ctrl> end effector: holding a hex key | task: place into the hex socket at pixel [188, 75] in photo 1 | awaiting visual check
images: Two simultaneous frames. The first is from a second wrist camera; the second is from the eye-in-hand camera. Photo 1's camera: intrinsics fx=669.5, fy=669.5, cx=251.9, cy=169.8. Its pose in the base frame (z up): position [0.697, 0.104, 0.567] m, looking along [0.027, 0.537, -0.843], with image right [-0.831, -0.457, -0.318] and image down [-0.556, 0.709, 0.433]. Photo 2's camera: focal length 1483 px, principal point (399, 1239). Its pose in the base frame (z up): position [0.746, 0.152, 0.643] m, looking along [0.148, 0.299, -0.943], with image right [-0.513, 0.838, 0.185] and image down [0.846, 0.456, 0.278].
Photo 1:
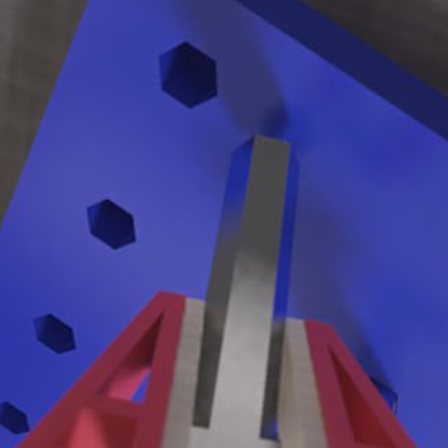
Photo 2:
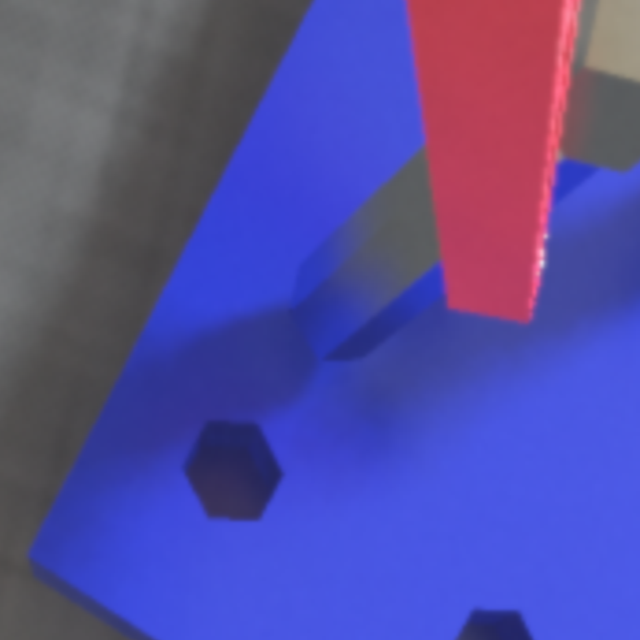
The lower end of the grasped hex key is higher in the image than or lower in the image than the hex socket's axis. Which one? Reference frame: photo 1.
lower
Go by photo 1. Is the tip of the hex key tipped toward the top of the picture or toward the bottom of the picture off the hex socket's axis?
up
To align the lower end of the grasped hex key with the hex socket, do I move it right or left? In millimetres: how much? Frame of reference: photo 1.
left, 12.6 mm
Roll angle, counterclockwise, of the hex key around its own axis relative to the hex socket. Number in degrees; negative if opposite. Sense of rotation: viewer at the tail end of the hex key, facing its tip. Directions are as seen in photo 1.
13
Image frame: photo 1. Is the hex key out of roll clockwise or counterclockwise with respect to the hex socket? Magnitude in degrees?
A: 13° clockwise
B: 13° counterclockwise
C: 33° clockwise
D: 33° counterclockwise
B
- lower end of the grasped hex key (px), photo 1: (266, 155)
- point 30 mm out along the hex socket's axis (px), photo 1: (65, 172)
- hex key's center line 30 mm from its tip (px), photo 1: (236, 374)
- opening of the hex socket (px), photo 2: (233, 471)
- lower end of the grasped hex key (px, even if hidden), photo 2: (327, 315)
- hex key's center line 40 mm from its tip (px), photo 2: (624, 55)
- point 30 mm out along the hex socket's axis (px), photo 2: (264, 388)
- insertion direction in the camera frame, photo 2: [-0.18, -0.28, 0.94]
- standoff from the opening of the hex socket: 4.3 mm
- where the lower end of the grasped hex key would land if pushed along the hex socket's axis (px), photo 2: (321, 329)
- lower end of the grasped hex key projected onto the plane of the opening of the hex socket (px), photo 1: (276, 142)
